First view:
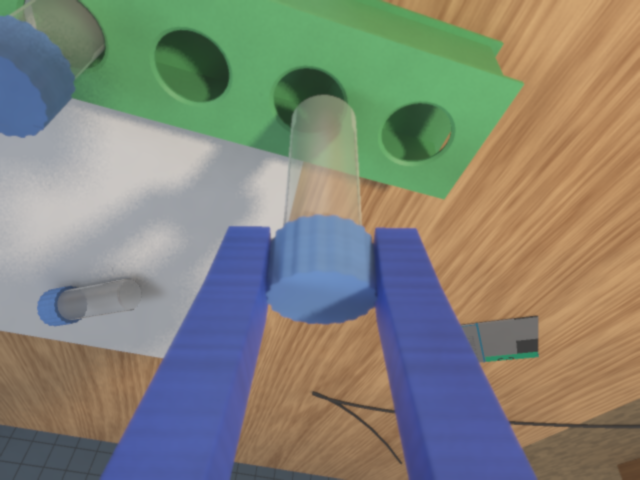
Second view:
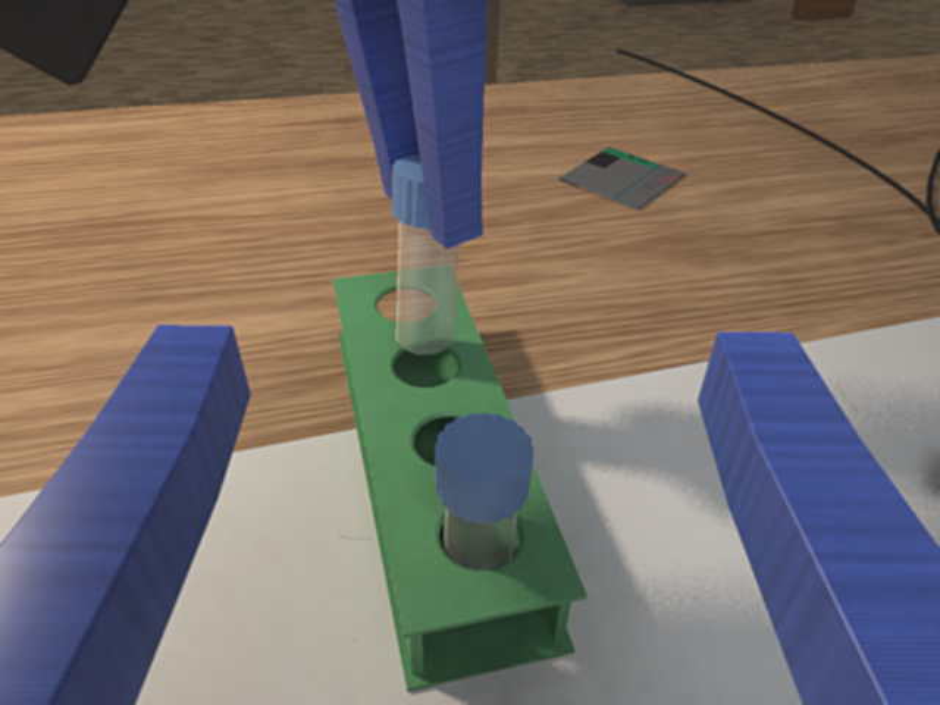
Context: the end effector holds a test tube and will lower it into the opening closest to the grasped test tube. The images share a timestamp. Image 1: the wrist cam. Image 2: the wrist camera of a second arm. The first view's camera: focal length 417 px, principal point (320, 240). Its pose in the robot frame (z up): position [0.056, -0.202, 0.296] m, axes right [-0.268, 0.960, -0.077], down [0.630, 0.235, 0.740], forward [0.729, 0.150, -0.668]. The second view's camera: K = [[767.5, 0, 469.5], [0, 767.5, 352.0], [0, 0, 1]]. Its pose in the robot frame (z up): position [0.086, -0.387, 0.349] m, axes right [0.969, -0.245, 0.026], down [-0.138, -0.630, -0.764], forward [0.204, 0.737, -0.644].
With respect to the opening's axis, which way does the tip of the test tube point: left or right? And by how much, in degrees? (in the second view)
Left, 3°
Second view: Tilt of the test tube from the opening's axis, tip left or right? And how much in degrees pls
Left, 3°
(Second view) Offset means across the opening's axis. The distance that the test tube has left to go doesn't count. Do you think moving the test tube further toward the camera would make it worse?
No
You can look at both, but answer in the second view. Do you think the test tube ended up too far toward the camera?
No
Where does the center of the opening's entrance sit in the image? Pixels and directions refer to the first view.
(308, 104)
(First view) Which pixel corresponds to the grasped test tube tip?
(323, 120)
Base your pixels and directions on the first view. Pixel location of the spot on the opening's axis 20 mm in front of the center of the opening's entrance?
(301, 142)
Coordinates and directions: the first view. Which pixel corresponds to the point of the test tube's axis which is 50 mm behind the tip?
(322, 260)
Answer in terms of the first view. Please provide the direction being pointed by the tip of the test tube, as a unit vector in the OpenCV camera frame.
[0.01, -0.80, 0.60]
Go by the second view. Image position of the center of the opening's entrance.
(426, 363)
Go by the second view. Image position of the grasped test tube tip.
(424, 340)
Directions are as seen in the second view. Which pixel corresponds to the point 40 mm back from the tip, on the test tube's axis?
(429, 231)
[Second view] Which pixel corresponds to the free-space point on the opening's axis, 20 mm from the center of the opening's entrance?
(425, 316)
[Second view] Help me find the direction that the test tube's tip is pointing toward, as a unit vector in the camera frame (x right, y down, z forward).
[-0.08, 0.82, 0.56]
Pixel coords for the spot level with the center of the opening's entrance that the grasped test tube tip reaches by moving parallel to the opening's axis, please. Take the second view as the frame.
(424, 353)
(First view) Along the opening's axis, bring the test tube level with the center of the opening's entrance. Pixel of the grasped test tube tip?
(325, 110)
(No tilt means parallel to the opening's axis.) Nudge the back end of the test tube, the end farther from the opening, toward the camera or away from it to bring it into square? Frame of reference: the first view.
Toward the camera
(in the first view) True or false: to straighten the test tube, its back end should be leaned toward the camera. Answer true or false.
true
